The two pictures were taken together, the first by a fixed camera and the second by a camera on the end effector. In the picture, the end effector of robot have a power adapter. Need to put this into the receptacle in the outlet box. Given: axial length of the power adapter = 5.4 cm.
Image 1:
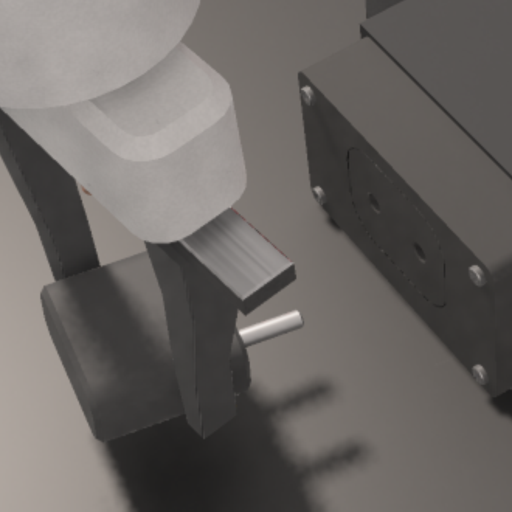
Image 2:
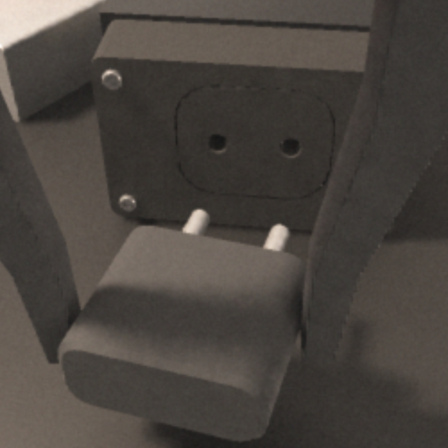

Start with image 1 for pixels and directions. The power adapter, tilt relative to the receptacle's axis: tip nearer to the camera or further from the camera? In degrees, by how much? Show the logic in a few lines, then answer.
If it were straight, the power adapter would be seen about 74° from end-on
It's seen about 78° from end-on
Its back end leans 78 - 74 = 4° further from the camera, so its tip points nearer to the camera
So: nearer, 4°
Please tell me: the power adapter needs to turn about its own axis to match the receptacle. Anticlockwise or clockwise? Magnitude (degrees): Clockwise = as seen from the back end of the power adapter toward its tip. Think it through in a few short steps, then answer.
Across its tip, its midline runs from (266, 254) to (304, 324)
Matched to the receptacle, that would run from (266, 254) to (304, 324)
So it's rolled about 0°
So: 0°
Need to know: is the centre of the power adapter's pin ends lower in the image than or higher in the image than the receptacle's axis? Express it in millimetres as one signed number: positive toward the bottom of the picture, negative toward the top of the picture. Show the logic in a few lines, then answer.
Tip at (285, 288), receptacle at (396, 227)
Gap along the axis ≈ 31.5 mm
Pushed straight in, it lands at (396, 227)
Its miss has a component of 0.3 px toward the bottom of the picture
Scale that way ≈ 4.21 px/mm
Offset = 0.3 / 4.21 = 0.1 mm
So: 0.1
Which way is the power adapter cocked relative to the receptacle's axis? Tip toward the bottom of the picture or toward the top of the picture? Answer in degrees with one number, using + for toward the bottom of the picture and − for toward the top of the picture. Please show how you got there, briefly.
Tip at (285, 288)
50 mm back along its center line: (85, 358)
If it were straight, that would be at (101, 390)
The difference has a component of 36.2 px toward the top of the picture
At about 4.38 px/mm, that's 36.2 / 4.38 = 8.3 mm
Its back end leans asin(8.3 / 50) = 10° that way, so its tip points toward the bottom of the picture
So: 10
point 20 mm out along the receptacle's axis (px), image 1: (326, 265)
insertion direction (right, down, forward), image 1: [0.85, -0.44, 0.28]
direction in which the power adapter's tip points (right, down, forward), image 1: [0.93, -0.30, 0.19]
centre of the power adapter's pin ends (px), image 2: (240, 224)
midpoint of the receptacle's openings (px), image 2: (253, 146)
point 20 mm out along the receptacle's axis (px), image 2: (245, 193)
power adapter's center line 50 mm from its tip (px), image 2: (166, 379)
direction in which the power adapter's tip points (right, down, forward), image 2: [0.29, -0.69, 0.66]
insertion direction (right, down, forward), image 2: [0.12, -0.75, 0.65]
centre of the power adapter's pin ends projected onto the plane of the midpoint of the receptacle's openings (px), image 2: (253, 146)
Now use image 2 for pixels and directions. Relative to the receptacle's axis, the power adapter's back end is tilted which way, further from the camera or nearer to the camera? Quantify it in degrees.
nearer, 1°
